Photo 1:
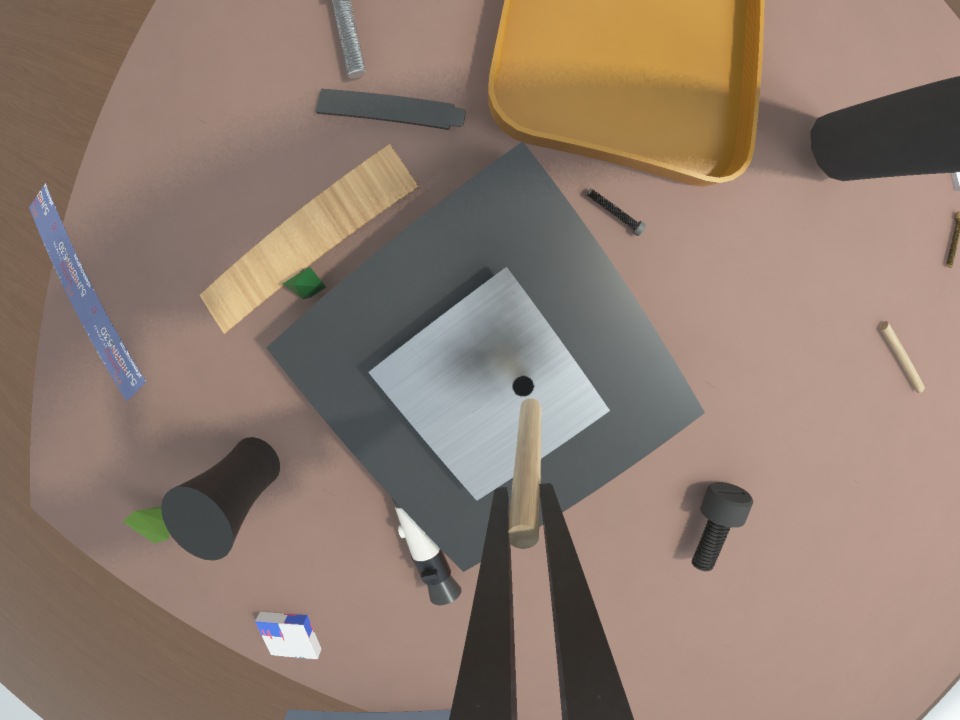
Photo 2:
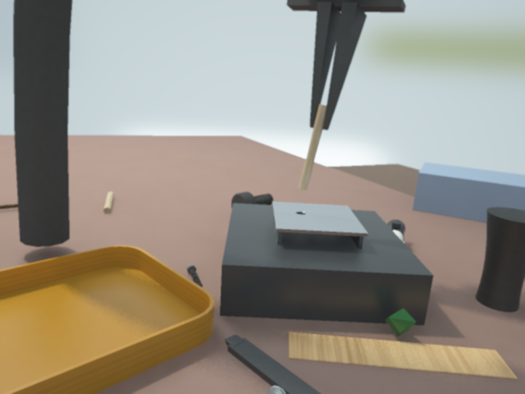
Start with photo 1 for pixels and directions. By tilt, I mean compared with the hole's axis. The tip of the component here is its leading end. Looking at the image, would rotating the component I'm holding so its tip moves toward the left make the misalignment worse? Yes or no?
No
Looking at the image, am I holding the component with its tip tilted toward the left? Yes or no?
No
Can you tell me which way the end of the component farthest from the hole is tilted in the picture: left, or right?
Left
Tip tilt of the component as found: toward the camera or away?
As found, the tip is tilted 4.9° toward the camera.
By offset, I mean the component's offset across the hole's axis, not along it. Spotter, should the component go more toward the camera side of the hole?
Yes
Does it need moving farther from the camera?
No.
